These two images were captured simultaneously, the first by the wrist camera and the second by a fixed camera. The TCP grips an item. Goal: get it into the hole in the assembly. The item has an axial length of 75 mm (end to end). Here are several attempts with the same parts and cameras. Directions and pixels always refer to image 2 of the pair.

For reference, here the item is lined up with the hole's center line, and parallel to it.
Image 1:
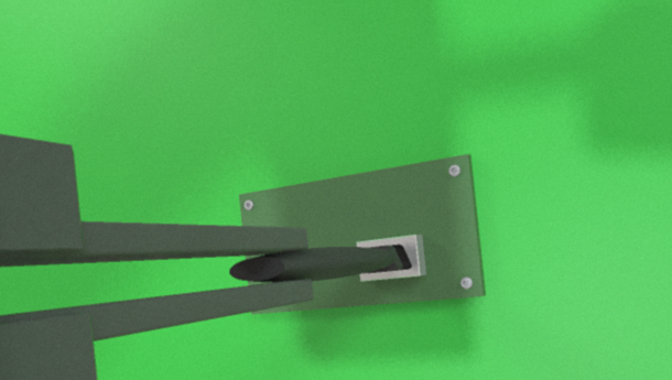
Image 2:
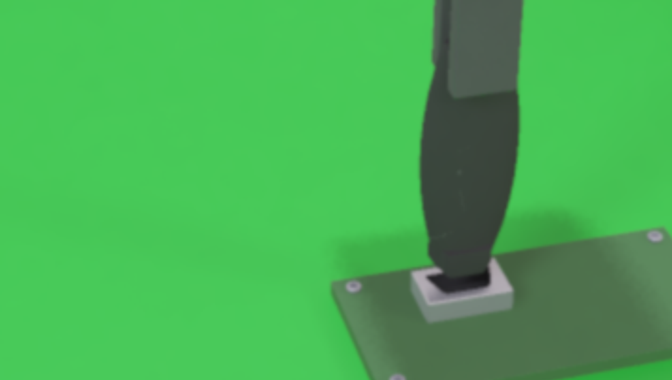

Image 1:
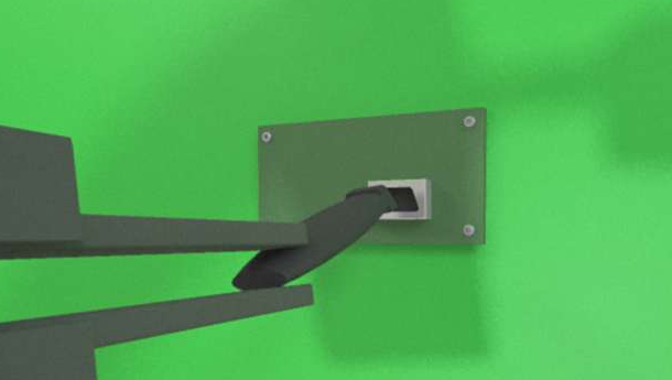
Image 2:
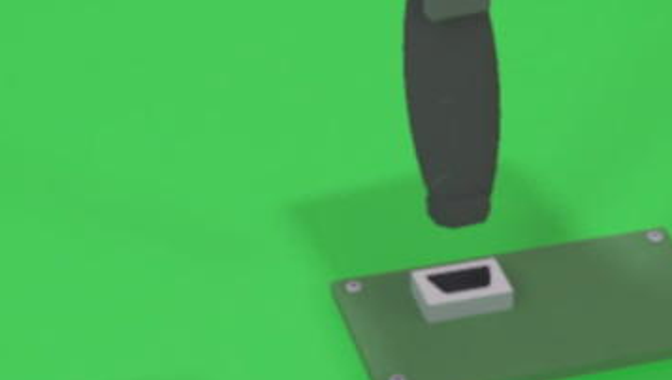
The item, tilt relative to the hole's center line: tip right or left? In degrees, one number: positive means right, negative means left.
+8
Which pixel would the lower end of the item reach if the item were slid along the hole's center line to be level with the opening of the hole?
(461, 280)
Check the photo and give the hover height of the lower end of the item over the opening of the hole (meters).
0.0201 m

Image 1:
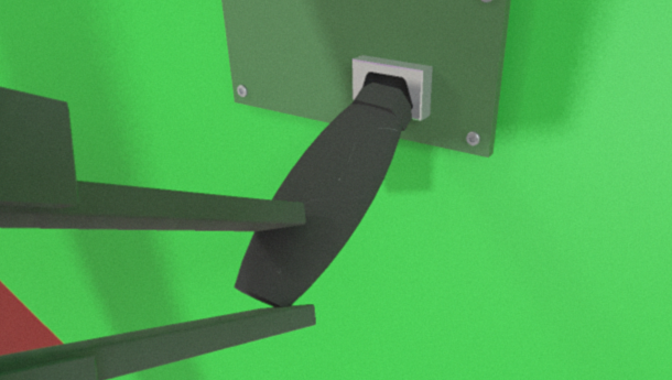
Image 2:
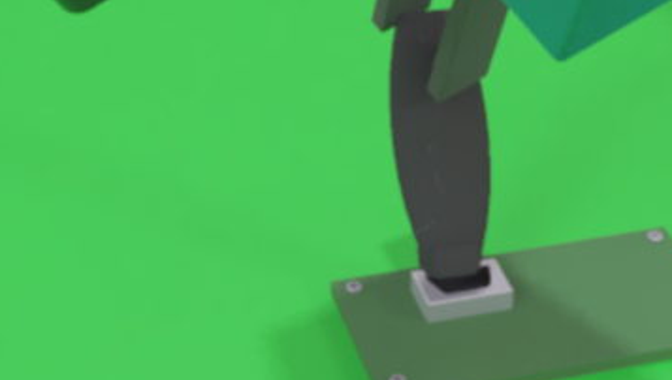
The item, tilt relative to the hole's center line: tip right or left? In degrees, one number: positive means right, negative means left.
+9
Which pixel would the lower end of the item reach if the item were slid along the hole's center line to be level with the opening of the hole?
(455, 280)
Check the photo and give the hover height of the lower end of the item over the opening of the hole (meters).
0.0020 m
